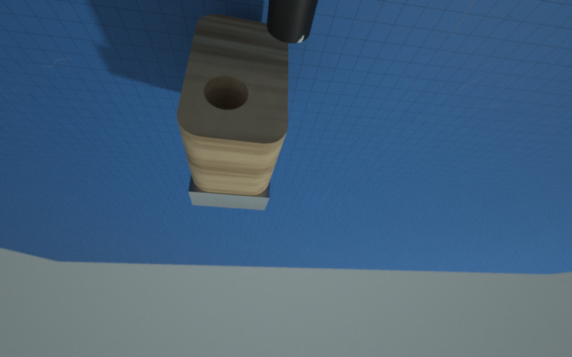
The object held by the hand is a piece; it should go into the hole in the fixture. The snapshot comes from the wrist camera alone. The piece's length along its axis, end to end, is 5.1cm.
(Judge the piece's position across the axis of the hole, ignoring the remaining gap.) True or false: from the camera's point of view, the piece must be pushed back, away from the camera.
False
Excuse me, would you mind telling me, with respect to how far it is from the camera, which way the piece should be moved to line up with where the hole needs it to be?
Nearer the camera
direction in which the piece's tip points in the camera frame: [-0.15, 0.42, 0.89]
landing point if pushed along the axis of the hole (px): (279, 67)
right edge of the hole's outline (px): (248, 95)
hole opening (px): (226, 92)
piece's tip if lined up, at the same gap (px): (226, 53)
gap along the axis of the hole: 16.0 mm
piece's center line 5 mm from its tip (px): (290, 14)
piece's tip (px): (288, 29)
